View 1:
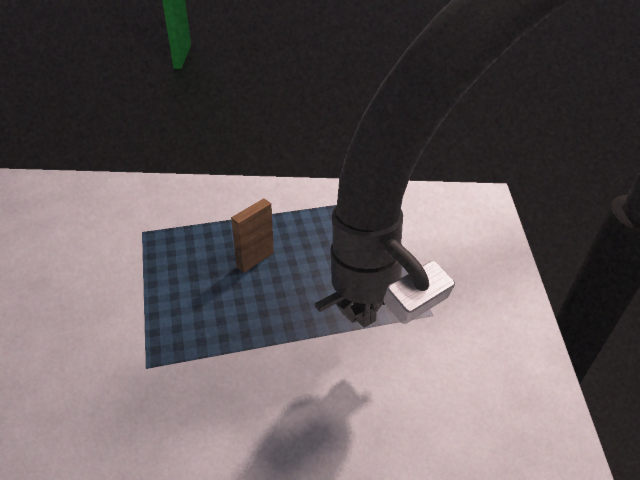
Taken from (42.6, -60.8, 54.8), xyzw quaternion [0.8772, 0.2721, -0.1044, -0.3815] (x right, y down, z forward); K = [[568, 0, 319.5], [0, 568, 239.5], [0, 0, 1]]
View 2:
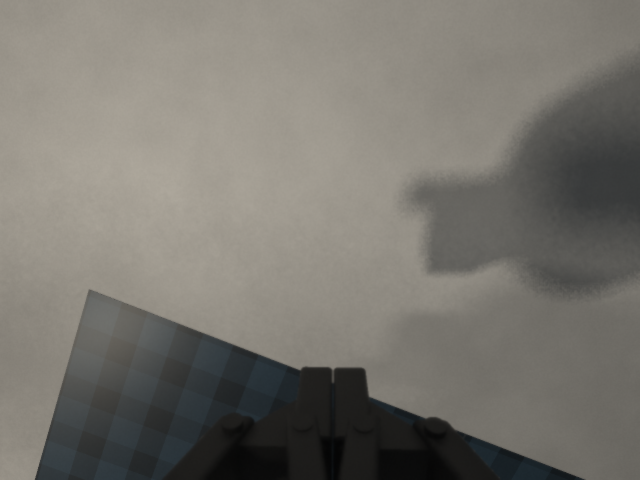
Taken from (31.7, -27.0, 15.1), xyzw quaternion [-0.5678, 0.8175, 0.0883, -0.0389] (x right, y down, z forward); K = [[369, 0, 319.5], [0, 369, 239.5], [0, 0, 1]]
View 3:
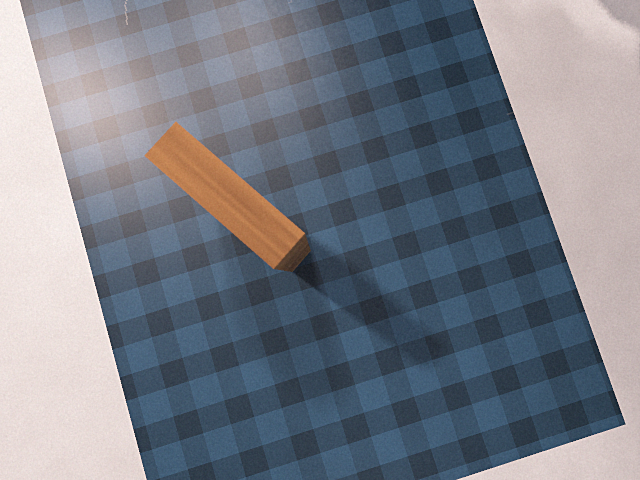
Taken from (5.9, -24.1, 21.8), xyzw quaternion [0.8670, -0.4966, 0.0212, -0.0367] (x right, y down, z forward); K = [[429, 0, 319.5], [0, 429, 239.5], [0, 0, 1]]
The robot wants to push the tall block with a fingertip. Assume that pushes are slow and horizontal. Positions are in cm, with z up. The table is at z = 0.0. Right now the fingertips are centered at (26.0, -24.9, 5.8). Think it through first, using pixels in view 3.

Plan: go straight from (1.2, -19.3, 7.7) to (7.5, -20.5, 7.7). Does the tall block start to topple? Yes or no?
Center of mass: (247, 214)
Path: (118, 326) to (249, 180)
The push is 7.7 cm up, and the edge of the base is 0.7 cm past the center of mass.
Tipping takes table friction over about 0.1, and most tables have more.
Answer: Yes
